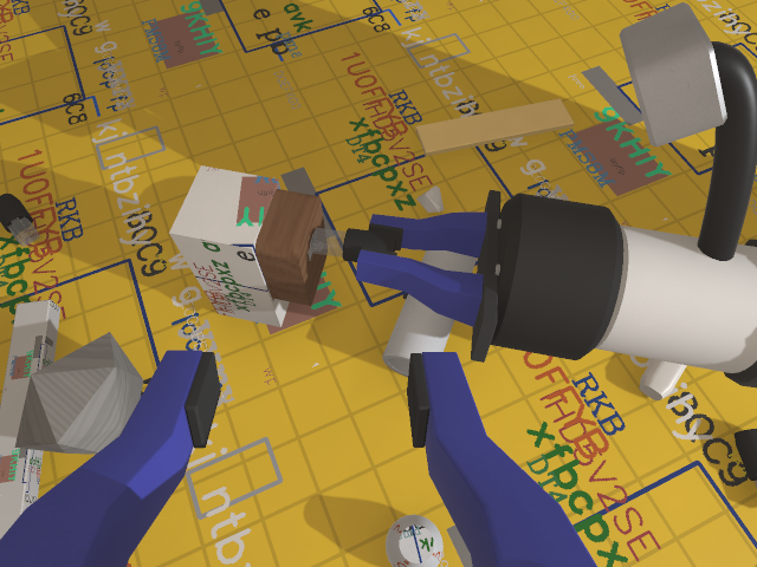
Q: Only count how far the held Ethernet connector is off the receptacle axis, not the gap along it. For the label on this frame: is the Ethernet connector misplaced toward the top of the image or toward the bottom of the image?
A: Top
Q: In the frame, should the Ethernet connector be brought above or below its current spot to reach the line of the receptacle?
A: Below
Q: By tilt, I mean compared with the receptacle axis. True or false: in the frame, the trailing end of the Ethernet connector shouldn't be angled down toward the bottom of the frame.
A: False
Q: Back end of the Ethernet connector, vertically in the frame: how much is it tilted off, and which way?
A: 4°, up
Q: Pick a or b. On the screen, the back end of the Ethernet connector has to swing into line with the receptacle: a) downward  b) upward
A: a
